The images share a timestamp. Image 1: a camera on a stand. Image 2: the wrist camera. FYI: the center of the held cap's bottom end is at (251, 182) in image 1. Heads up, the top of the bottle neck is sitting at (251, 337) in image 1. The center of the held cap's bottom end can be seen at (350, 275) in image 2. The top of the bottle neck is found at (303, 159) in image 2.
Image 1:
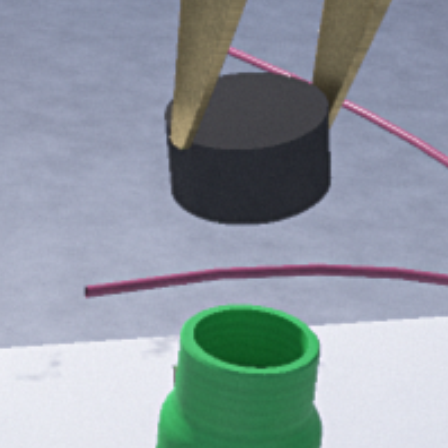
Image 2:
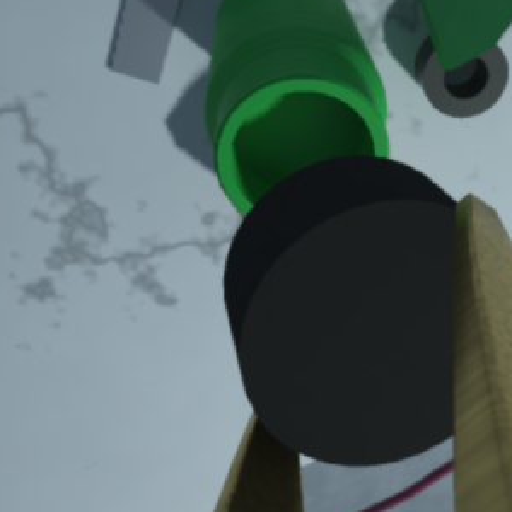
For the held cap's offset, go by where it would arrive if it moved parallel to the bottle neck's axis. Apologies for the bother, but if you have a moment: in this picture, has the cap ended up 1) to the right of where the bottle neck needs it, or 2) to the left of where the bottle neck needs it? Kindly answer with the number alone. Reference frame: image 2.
1
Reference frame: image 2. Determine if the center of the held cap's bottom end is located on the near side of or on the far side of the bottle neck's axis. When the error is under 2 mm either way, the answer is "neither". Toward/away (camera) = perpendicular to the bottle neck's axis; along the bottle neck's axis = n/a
Far side
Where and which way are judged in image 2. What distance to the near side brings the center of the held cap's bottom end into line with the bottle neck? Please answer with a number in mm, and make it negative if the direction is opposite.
2
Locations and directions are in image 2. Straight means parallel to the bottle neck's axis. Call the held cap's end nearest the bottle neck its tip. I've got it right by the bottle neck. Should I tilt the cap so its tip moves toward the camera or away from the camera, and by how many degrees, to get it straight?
Tip toward the camera, 7°
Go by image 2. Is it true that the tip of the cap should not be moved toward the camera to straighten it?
No
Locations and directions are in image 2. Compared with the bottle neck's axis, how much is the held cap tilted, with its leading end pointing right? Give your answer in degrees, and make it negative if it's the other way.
-9
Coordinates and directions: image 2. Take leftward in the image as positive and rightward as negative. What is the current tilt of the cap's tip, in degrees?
9°
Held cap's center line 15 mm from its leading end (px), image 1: (248, 138)
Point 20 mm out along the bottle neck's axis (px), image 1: (258, 278)
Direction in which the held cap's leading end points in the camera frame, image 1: [0.05, 0.92, 0.39]
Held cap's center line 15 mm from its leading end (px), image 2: (372, 311)
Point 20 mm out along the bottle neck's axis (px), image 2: (309, 197)
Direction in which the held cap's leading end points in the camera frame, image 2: [-0.28, -0.30, 0.91]
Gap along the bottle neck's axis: 49 mm
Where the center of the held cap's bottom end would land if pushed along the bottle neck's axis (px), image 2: (326, 164)
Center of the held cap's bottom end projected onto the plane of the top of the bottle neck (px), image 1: (234, 331)
